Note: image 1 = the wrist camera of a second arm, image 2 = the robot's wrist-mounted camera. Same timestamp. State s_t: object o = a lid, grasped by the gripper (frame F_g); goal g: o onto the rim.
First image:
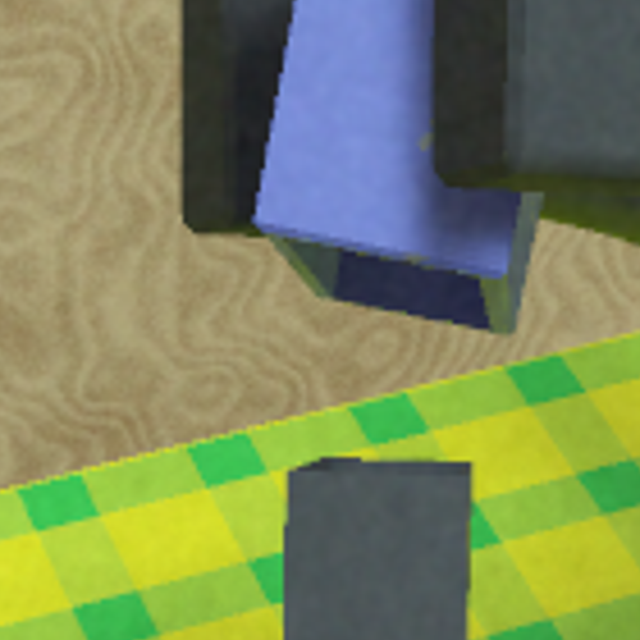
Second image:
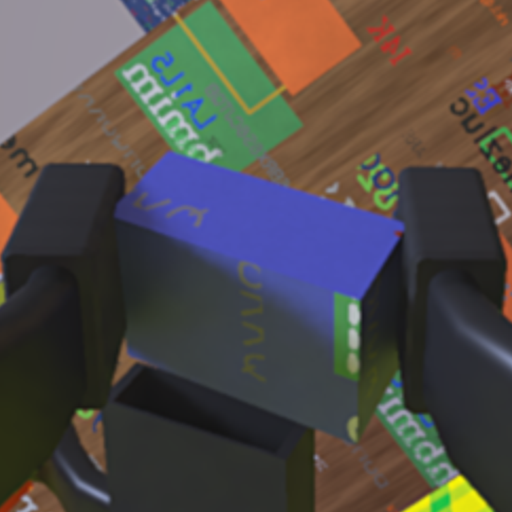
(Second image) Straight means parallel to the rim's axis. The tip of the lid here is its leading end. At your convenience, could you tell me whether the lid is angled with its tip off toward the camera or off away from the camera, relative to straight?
Away

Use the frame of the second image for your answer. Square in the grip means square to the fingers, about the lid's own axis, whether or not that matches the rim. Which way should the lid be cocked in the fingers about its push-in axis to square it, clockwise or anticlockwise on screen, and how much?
anticlockwise, 25.8°

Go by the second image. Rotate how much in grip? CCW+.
+25.8°

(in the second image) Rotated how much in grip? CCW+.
-25.8°

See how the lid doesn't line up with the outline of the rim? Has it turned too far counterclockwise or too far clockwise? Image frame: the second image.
clockwise

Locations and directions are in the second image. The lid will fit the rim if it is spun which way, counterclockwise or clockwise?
counterclockwise

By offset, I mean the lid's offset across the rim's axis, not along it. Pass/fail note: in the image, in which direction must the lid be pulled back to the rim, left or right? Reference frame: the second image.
Left

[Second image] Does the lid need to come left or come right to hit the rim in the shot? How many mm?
Left, 5.9 mm

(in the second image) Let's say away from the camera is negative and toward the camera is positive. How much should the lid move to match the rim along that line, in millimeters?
-3.2 mm

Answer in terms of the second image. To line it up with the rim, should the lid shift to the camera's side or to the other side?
the other side

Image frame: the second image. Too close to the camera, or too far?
Too close.
